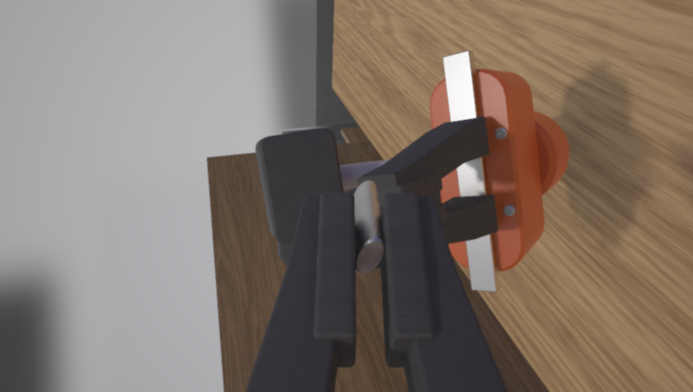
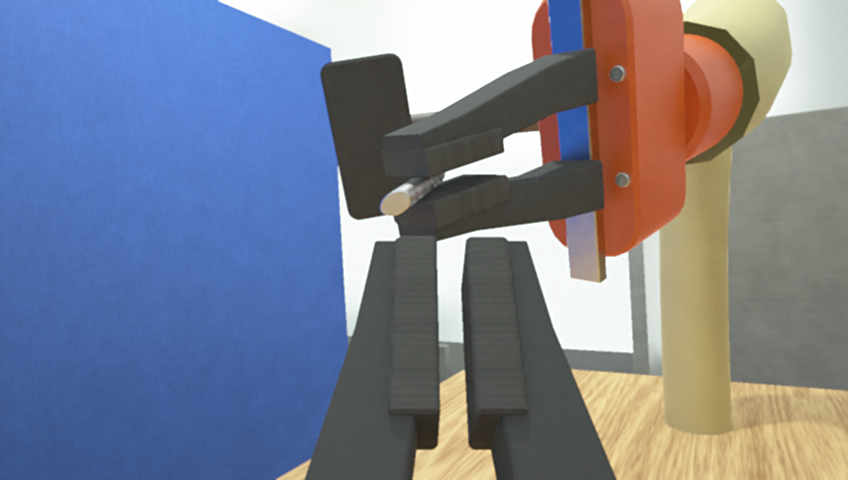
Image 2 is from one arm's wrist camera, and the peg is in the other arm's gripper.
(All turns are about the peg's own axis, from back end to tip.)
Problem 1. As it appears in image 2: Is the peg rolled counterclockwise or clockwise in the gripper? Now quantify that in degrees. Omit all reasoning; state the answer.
counterclockwise, 24°
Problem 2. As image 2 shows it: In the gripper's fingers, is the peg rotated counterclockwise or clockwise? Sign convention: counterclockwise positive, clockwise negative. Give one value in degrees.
+24
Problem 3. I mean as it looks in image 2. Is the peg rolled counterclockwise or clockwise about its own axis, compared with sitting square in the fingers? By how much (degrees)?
counterclockwise, 24°
